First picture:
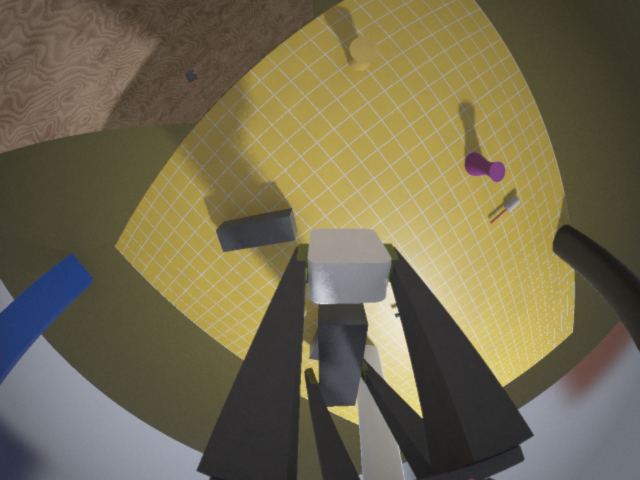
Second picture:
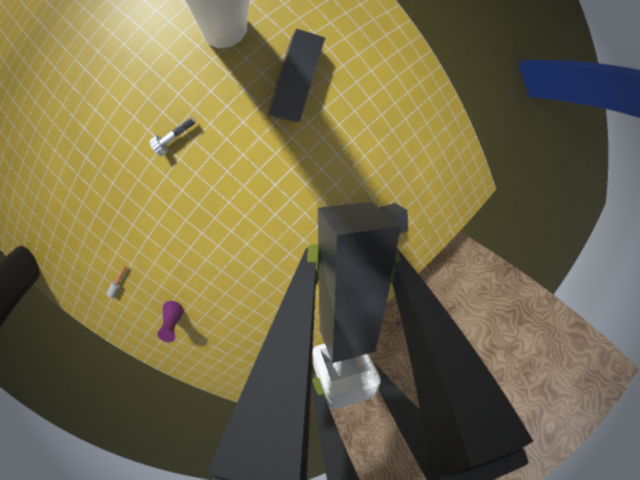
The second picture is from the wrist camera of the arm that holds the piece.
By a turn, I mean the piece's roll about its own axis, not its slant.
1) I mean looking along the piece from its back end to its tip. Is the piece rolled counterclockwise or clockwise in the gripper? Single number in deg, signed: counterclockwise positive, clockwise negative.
17
